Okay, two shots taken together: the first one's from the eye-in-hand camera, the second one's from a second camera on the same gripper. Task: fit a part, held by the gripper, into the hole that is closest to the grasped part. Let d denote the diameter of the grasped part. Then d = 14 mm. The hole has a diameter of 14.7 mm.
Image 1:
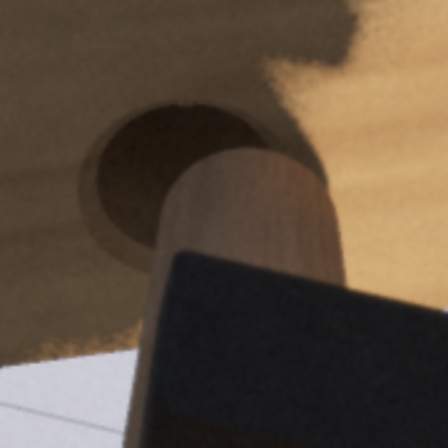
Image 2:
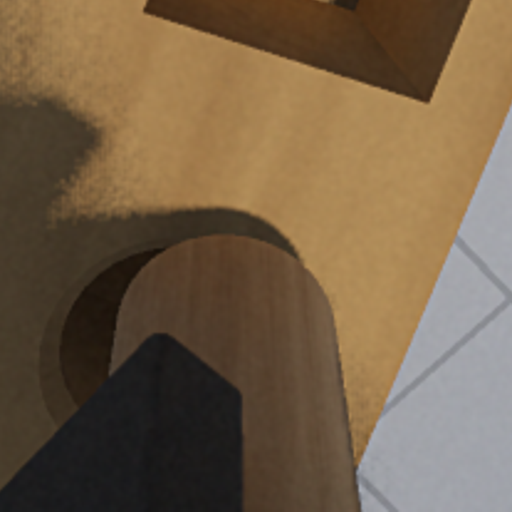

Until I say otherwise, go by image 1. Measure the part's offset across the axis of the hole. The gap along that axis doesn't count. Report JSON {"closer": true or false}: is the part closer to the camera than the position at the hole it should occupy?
{"closer": false}
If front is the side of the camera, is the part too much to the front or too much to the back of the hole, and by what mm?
Too much to the back, 1 mm.
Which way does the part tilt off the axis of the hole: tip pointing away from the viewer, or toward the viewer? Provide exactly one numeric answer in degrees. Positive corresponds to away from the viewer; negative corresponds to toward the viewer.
8
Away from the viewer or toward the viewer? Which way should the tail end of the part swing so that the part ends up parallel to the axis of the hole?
Away
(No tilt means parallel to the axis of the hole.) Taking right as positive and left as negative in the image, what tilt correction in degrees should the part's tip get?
-5°
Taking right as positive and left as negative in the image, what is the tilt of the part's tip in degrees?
5°
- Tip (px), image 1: (249, 230)
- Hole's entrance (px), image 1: (186, 191)
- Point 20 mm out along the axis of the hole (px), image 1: (192, 402)
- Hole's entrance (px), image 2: (170, 359)
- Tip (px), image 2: (225, 335)
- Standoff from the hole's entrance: 4 mm
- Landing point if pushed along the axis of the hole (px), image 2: (217, 305)
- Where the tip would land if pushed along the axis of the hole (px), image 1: (245, 201)
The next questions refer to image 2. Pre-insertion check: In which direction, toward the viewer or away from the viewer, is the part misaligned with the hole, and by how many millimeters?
Toward the viewer, 3 mm
